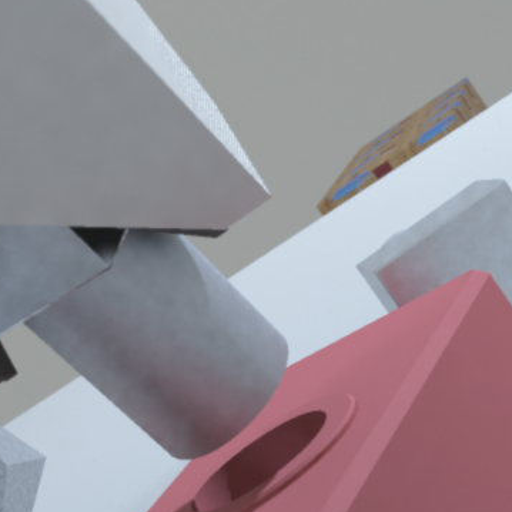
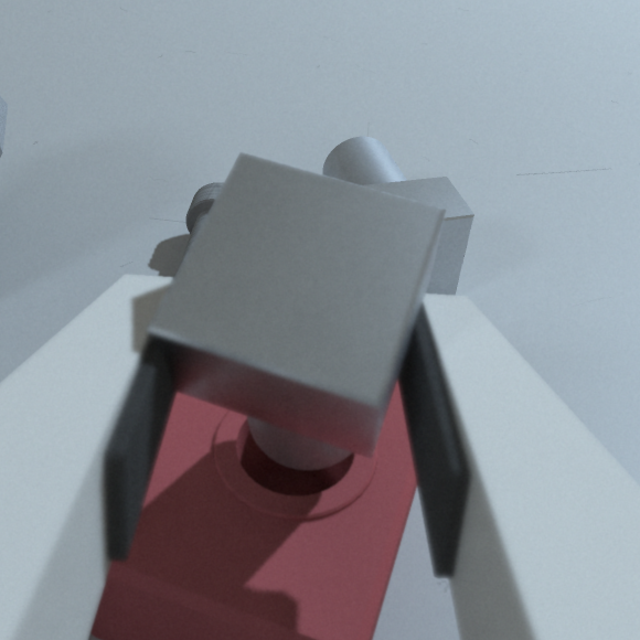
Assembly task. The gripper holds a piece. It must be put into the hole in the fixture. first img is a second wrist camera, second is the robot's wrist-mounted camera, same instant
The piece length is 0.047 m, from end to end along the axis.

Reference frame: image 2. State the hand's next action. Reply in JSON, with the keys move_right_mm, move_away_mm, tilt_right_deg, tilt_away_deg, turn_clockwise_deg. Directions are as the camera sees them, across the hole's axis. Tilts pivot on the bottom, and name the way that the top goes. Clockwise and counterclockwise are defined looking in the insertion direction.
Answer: {"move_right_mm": -1.6, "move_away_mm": -0.1, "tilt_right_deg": 3, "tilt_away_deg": 19, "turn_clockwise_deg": 0}
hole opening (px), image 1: [258, 460]
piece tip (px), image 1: [224, 393]
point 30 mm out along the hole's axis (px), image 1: [121, 269]
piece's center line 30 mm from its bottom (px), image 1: [58, 235]
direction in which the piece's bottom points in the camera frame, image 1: [0.67, 0.66, 0.34]
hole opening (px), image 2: [296, 444]
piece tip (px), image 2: [308, 409]
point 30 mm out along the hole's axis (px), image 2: [306, 321]
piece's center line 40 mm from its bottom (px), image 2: [304, 293]
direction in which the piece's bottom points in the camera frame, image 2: [0.00, 0.53, 0.85]
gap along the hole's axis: 9.6 mm
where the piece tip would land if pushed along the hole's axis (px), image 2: [305, 445]
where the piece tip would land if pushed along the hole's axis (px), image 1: [268, 454]

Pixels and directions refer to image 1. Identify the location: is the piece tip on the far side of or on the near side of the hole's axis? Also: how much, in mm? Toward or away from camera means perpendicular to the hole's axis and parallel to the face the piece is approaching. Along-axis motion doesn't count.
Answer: near side, 0.5 mm

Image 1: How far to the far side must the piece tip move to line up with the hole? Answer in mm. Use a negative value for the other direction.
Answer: 0.5

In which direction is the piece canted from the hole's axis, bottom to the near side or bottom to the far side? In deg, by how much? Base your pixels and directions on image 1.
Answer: far side, 17°

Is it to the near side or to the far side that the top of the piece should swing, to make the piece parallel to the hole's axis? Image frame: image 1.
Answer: far side

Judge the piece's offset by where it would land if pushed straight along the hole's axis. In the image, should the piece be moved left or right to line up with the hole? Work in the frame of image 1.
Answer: Left

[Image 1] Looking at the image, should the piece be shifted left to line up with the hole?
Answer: Yes
